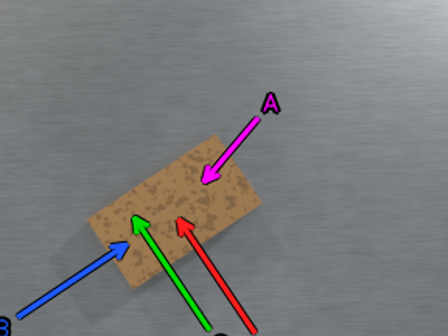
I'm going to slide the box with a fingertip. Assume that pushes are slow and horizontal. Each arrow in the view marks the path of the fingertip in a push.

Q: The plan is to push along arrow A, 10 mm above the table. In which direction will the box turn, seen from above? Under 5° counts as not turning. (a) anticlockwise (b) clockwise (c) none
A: c
